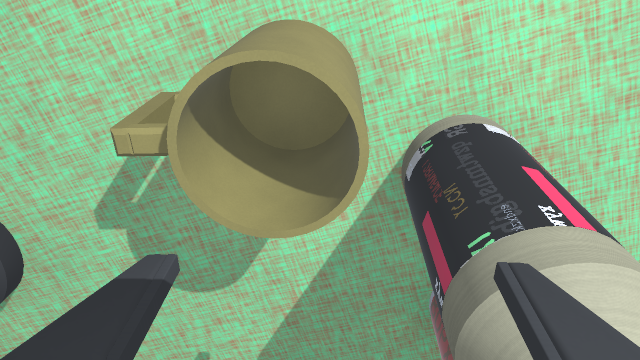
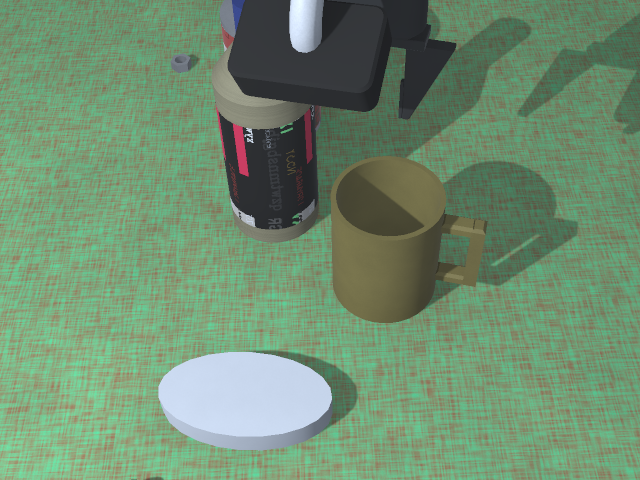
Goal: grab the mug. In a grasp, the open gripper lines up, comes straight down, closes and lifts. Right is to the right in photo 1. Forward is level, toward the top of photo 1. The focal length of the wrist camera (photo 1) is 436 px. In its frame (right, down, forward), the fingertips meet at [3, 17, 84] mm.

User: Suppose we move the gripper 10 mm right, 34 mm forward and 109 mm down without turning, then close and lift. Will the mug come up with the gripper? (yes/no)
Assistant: no

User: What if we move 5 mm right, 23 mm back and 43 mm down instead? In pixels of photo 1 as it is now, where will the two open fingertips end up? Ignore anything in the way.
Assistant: [253, 235] and [454, 240]

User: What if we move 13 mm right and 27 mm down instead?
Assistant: [266, 197] and [513, 201]

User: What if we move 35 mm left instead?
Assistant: [3, 257] and [309, 264]
